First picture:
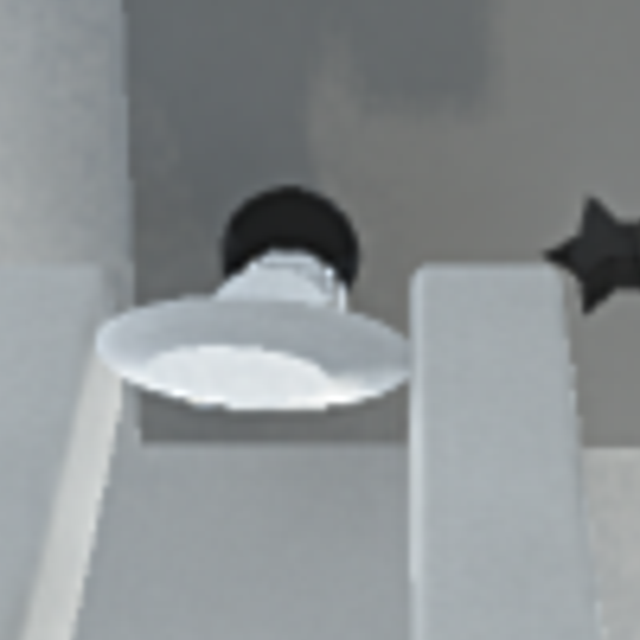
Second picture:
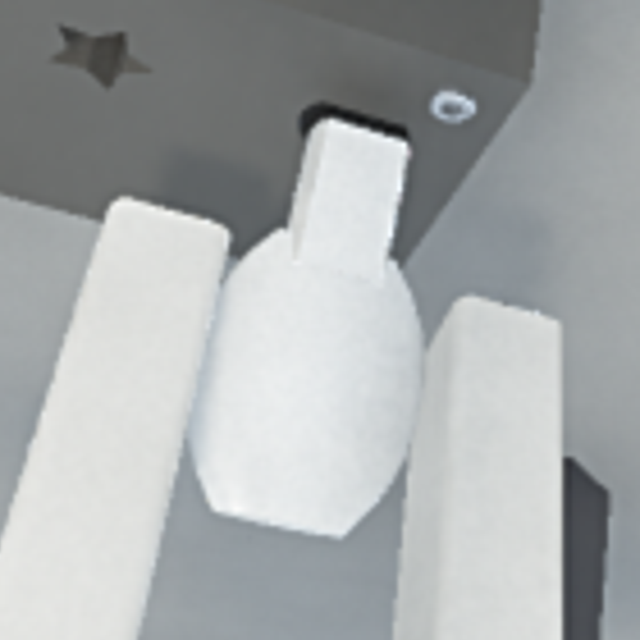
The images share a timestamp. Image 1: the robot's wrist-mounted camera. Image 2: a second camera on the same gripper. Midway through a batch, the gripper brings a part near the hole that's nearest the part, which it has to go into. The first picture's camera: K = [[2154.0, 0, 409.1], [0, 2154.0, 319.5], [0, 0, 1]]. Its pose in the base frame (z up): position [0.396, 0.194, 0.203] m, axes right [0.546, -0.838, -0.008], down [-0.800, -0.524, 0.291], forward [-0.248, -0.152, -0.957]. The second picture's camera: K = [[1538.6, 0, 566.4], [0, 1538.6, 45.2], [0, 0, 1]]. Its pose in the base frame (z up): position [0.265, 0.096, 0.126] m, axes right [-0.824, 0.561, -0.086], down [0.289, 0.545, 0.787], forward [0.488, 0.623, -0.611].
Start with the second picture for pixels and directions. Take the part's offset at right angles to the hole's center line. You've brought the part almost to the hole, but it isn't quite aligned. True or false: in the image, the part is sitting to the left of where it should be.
False

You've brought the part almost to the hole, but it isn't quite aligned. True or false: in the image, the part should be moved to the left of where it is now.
True

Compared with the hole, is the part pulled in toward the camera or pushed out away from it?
Pulled in

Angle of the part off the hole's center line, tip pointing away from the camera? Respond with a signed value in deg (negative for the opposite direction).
-10

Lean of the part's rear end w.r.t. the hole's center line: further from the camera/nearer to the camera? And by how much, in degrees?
Further, 10°
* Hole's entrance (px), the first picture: (290, 254)
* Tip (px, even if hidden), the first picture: (287, 312)
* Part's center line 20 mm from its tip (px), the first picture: (261, 345)
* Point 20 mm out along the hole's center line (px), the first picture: (272, 333)
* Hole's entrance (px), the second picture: (353, 132)
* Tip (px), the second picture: (360, 139)
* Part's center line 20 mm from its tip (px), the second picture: (314, 352)
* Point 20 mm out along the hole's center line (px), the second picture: (314, 322)
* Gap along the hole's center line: 3.0 mm
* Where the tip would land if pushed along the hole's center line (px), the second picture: (365, 113)
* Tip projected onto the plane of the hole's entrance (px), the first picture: (290, 300)

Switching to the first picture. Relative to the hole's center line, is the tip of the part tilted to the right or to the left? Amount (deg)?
Right, 4°

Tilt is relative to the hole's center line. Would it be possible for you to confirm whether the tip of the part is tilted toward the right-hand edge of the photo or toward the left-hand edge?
It is tilted toward the right-hand edge.
